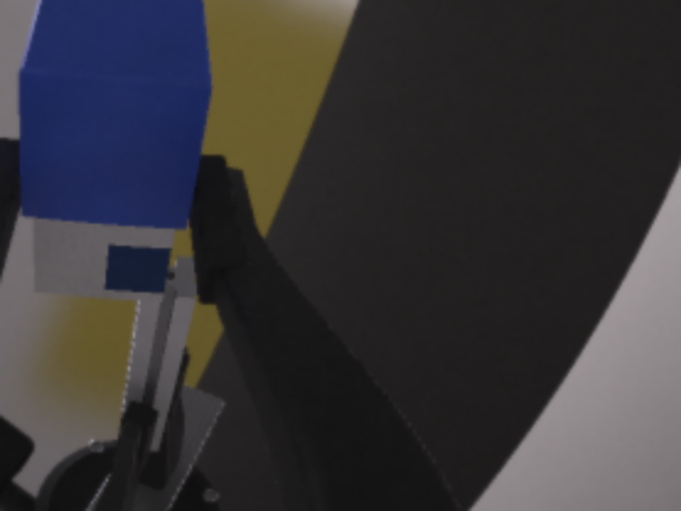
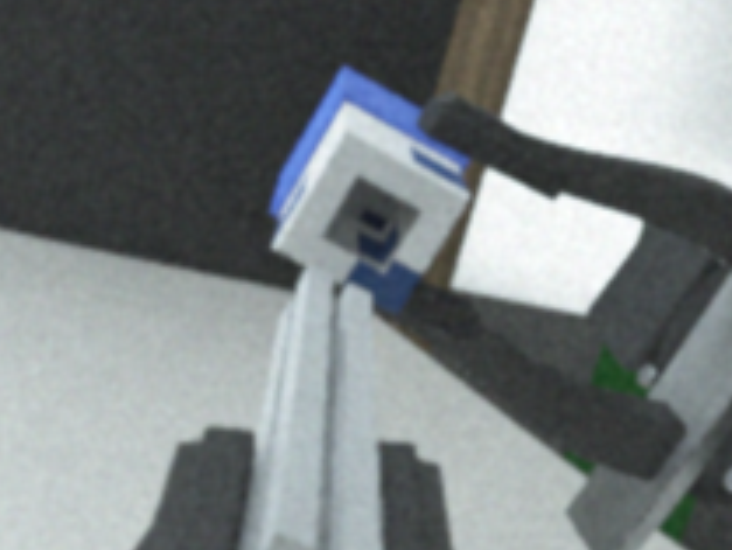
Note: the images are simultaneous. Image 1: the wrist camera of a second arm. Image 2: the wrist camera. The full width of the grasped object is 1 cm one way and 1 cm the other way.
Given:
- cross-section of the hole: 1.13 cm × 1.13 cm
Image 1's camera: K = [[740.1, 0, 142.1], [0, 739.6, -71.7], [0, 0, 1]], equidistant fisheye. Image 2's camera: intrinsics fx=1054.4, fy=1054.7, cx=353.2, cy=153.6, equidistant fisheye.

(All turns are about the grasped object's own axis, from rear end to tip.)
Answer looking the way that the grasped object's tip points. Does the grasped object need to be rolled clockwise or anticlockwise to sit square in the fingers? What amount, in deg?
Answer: anticlockwise, 22 degrees
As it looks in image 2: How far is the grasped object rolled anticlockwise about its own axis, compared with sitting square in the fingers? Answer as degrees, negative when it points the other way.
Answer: -22
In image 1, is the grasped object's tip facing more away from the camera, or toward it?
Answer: toward
